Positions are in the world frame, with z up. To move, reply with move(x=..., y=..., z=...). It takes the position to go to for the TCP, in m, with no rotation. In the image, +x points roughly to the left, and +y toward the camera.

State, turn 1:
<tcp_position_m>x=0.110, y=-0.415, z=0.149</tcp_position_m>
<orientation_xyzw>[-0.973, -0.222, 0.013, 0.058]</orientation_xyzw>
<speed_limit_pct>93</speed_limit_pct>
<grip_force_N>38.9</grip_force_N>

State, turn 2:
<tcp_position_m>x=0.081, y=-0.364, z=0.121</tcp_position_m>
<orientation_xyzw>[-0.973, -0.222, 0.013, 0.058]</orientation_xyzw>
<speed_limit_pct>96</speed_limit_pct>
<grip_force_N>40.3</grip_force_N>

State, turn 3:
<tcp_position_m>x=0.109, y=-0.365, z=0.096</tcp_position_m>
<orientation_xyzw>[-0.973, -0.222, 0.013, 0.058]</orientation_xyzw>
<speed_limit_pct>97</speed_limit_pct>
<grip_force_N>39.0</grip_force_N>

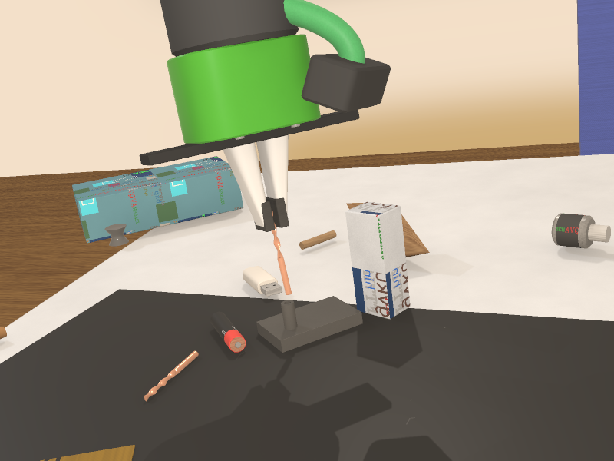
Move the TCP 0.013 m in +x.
move(x=0.122, y=-0.365, z=0.096)

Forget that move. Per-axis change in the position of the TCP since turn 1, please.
x=-0.001, y=0.050, z=-0.053

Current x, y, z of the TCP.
x=0.109, y=-0.365, z=0.096
